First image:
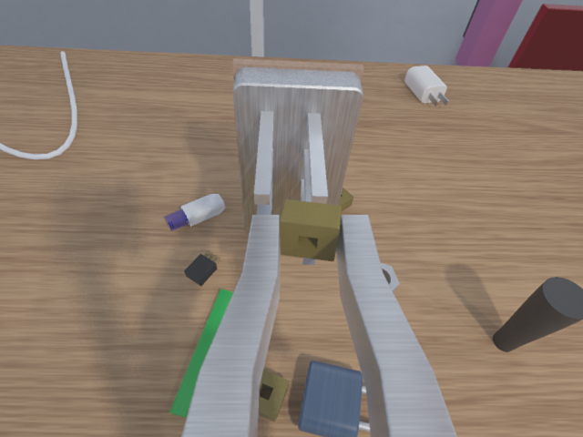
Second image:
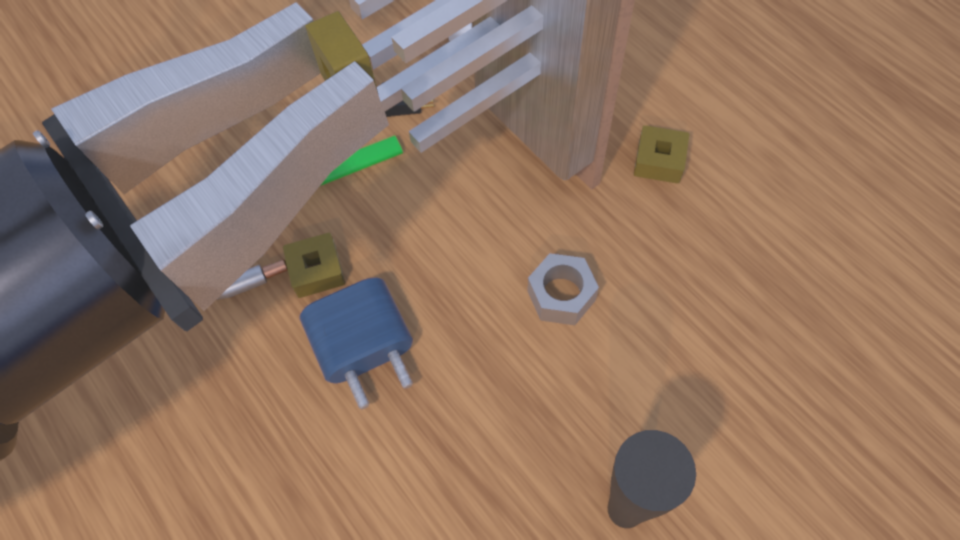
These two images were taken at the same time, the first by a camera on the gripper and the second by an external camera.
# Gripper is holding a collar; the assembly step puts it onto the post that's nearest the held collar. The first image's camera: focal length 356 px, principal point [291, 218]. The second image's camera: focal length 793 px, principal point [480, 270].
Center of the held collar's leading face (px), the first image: [311, 219]
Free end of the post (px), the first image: [319, 201]
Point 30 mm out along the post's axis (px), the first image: [323, 262]
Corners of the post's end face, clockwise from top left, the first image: [312, 195], [327, 196], [325, 206], [310, 205]
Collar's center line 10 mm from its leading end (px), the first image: [308, 240]
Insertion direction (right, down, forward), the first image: [0.00, -0.78, 0.63]
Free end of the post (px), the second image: [398, 50]
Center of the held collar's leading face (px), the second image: [359, 57]
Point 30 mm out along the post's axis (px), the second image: [318, 99]
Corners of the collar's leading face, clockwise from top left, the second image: [337, 9], [368, 53], [381, 104], [352, 60]
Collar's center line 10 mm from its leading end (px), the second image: [330, 70]
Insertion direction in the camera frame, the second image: [0.78, -0.57, 0.26]
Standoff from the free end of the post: 12 mm
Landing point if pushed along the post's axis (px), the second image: [390, 38]
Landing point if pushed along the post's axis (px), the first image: [310, 198]
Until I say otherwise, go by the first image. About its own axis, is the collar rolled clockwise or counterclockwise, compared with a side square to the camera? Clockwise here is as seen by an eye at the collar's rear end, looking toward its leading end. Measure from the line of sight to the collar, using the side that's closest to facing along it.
Counterclockwise
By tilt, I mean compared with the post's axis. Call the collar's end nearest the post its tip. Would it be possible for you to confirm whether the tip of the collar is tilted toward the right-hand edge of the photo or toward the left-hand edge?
It is tilted toward the right-hand edge.
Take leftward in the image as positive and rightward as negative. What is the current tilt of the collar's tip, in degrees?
-8.9°
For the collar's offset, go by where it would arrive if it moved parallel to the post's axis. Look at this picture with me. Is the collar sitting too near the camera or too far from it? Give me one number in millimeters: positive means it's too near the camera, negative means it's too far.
+2 mm
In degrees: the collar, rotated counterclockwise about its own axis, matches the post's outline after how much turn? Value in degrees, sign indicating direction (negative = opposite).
-2.9
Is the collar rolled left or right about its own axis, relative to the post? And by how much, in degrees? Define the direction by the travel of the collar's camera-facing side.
Left, 2.9°
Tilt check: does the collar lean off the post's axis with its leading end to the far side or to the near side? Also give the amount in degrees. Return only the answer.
Far side, 1.2°
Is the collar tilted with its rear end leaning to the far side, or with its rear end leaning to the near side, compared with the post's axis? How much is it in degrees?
Near side, 1.2°
